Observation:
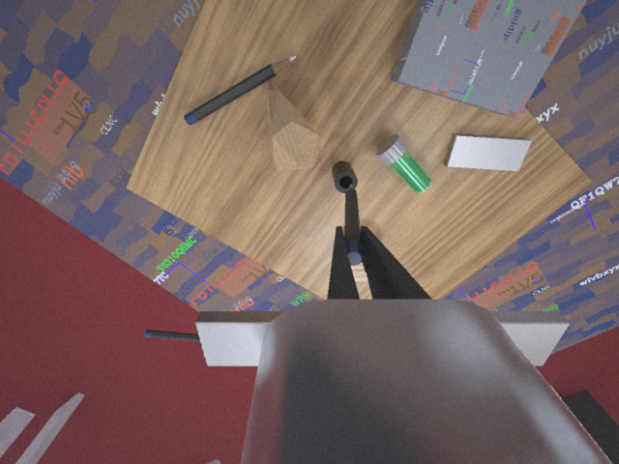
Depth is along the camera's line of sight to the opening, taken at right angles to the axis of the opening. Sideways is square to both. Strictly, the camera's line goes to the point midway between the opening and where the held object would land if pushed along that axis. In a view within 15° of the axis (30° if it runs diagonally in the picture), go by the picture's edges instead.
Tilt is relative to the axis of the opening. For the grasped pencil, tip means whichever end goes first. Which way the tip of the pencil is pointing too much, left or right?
It points too much to the right.
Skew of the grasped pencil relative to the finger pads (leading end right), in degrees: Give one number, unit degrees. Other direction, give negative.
+7
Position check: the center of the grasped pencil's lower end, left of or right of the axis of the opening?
right
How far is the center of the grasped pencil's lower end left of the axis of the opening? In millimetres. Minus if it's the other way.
-3.3
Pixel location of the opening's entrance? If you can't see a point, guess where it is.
(346, 182)
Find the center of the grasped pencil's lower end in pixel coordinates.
(351, 185)
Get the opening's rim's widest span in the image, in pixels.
13 px
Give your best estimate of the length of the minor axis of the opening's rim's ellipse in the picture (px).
12 px
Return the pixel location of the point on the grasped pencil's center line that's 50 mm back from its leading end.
(351, 208)
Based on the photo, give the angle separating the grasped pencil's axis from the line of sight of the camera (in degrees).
19°
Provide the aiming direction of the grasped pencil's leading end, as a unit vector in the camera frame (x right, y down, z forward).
[0.12, -0.48, 0.87]
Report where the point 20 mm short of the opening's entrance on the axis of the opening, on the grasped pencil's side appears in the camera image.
(348, 190)
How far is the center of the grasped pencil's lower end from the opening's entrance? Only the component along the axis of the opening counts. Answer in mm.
Unclear at this size: about 0 to 24 mm. A closer look would help.
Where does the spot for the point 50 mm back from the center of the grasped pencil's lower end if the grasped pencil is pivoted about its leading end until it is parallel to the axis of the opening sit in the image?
(360, 208)
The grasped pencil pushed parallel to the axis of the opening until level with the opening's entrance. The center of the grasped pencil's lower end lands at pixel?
(349, 180)
